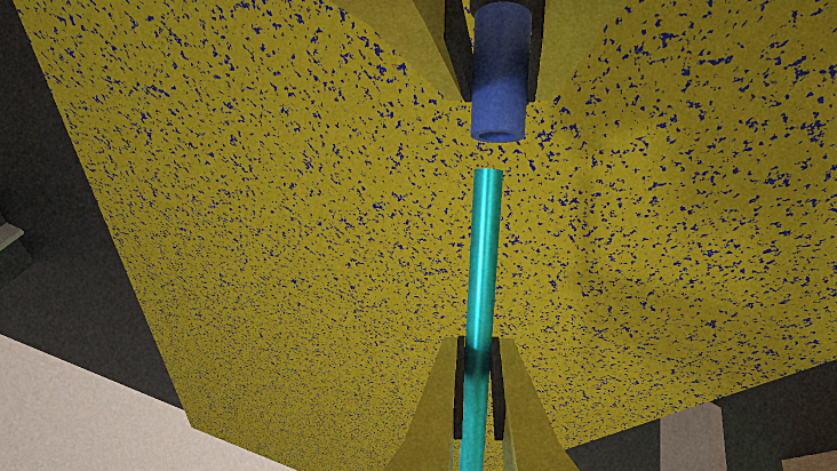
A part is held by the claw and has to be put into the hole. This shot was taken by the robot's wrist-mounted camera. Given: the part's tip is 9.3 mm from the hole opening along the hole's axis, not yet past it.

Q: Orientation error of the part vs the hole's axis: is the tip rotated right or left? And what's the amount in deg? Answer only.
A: right, 1.0°
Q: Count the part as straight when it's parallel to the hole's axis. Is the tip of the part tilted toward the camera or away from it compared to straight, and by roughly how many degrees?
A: Toward the camera, 2.8°
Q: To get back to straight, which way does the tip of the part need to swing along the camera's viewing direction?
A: Away from the camera
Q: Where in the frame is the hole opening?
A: (497, 136)
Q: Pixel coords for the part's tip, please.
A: (488, 170)
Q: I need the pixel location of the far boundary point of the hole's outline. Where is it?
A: (497, 141)
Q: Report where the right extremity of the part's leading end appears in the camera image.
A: (503, 171)
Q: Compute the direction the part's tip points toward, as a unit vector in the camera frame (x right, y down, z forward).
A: [0.05, -0.97, -0.25]
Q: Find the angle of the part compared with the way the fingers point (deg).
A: 74.3°
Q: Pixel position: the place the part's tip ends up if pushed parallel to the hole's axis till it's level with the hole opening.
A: (490, 137)
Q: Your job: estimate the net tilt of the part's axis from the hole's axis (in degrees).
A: 3.0°
